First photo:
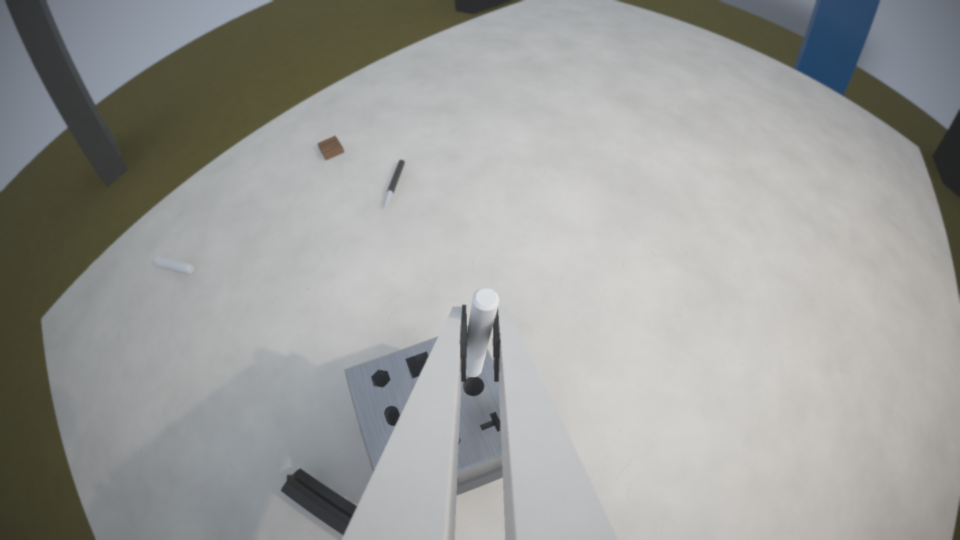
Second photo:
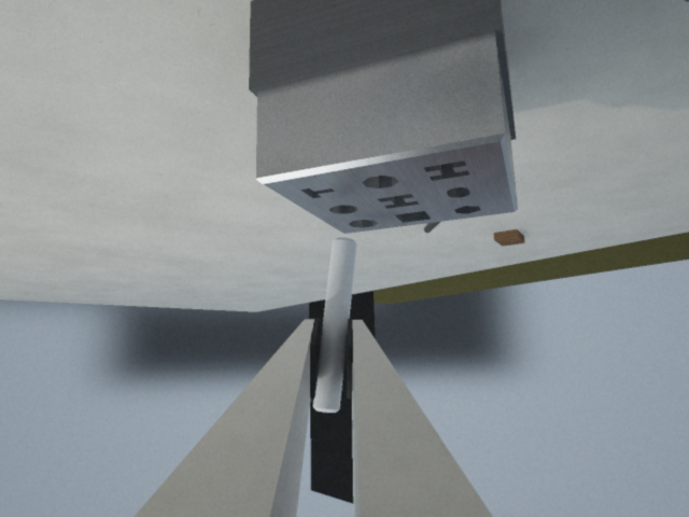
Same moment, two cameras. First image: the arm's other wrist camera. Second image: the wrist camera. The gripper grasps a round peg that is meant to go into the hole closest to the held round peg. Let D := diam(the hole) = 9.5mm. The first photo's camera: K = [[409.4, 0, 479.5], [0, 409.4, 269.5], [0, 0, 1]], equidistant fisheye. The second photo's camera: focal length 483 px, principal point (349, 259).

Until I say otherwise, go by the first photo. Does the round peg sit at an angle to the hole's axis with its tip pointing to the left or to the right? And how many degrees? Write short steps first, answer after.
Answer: Tip at (472, 369)
50 mm back along its center line: (484, 306)
If it were straight, that would be at (463, 306)
The difference has a component of 20.7 px to the right
At about 3.17 px/mm, that's 20.7 / 3.17 = 6.5 mm
Its back end leans asin(6.5 / 50) = 7° that way, so its tip points to the left
Final answer: Left, 7 deg

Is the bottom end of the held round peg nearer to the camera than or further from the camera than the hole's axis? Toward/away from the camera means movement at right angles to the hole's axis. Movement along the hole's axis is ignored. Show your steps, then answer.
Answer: The first photo: tip at (472, 369), hole at (473, 386)
The second photo: tip at (345, 239), hole at (343, 209)
Let g be the gap along the axis, d the offset away from the first photo's camera, and s the offset to the right in the first photo
s ≈ 0.4 mm
In the first photo it looks 7.3 mm out along the axis: 0.36 g + 0.93 d = 7.3
In the second photo it looks 10.1 mm out along the axis: 0.95 g + 0.3 d + 0.04 s = 10.1
Solving: g = 9.3 mm, d = 4.3 mm
Final answer: Further
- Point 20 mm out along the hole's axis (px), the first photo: (470, 368)
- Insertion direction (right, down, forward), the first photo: [0.04, 0.60, 0.80]
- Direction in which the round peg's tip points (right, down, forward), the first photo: [-0.09, 0.60, 0.79]
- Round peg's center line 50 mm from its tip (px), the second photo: (328, 393)
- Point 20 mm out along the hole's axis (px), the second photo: (345, 268)
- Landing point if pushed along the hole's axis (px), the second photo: (344, 213)
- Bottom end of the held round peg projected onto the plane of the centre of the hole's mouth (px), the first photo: (473, 377)

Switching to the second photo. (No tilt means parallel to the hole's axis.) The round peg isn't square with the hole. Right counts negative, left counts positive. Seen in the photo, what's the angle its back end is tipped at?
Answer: 8°
